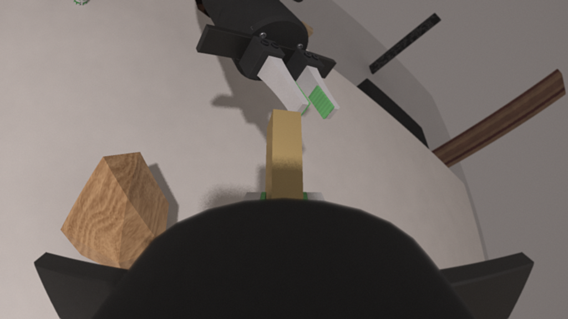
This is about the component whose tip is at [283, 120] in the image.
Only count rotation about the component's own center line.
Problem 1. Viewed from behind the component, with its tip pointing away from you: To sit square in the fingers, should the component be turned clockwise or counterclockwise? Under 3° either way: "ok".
counterclockwise

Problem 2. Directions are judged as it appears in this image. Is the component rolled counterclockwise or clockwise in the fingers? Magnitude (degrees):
clockwise, 12°

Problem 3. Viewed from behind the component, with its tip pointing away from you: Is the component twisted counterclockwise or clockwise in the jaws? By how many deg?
clockwise, 12°

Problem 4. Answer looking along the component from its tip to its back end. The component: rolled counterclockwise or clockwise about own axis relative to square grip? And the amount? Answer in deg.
counterclockwise, 12°
